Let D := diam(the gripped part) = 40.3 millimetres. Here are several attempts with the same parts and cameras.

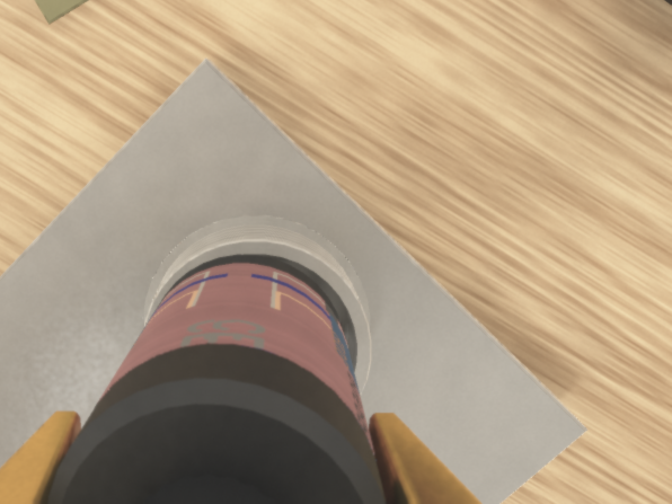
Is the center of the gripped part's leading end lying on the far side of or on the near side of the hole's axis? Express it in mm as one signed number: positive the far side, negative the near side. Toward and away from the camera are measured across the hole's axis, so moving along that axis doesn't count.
-1.4
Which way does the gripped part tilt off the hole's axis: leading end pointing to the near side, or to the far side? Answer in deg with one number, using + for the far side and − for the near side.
2.2
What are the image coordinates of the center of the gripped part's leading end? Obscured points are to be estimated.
[246, 347]
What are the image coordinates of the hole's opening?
[255, 351]
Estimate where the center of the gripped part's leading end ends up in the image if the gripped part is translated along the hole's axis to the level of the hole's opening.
[247, 344]
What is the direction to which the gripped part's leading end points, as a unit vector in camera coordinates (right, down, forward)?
[0.10, -0.10, 0.99]
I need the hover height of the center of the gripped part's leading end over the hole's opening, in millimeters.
1.3

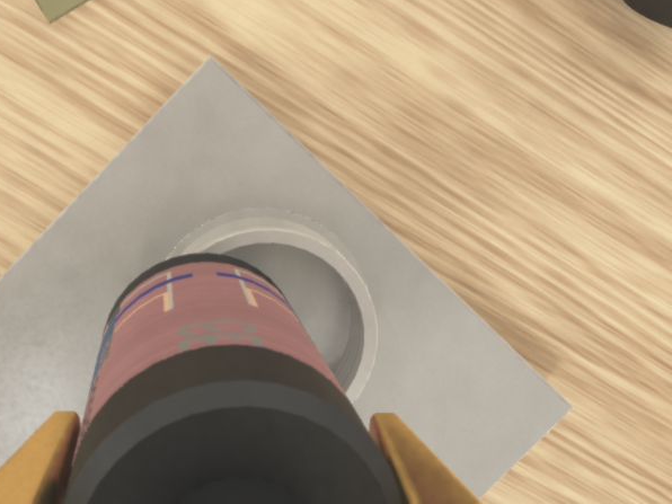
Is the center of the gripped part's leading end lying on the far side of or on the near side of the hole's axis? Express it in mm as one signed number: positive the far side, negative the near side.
-2.2
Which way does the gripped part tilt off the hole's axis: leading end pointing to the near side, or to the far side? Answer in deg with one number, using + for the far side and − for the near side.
-1.1
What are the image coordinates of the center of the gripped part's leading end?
[201, 345]
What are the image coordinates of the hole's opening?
[266, 339]
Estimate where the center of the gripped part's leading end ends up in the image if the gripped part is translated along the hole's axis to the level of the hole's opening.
[200, 339]
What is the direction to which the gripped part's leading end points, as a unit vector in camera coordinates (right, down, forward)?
[-0.10, -0.11, 0.99]
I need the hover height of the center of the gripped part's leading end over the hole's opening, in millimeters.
3.3

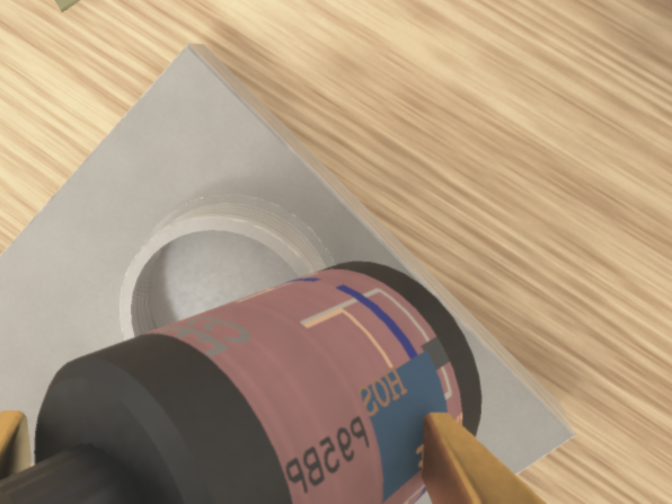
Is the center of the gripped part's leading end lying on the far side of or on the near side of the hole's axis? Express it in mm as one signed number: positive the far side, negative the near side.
-10.2
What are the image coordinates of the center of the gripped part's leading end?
[381, 364]
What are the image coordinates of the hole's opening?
[219, 322]
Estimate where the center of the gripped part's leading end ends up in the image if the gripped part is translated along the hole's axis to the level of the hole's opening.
[381, 336]
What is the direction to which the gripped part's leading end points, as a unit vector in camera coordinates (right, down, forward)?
[0.72, -0.11, 0.69]
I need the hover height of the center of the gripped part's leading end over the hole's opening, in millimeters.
12.4

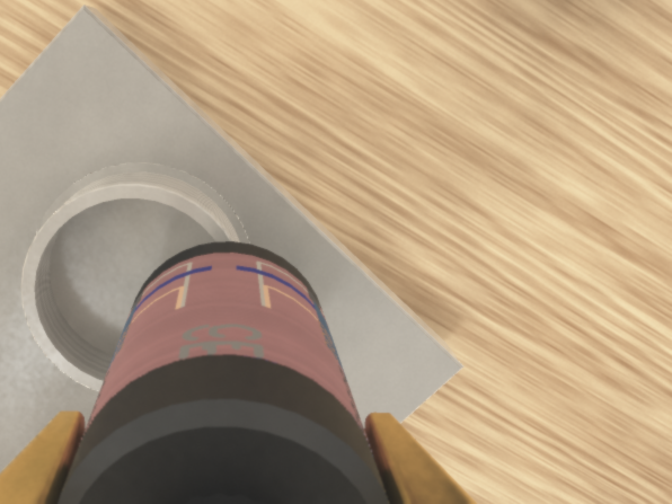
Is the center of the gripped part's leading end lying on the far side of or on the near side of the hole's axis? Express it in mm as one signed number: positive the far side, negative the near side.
2.7
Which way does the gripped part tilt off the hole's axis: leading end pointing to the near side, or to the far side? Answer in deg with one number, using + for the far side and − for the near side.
-0.4
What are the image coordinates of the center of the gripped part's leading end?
[226, 331]
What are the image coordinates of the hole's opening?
[133, 294]
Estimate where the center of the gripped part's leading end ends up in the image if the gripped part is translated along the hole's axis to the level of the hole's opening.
[226, 322]
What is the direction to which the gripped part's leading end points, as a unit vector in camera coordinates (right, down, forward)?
[0.02, -0.18, 0.98]
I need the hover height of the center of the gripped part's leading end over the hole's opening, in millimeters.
4.5
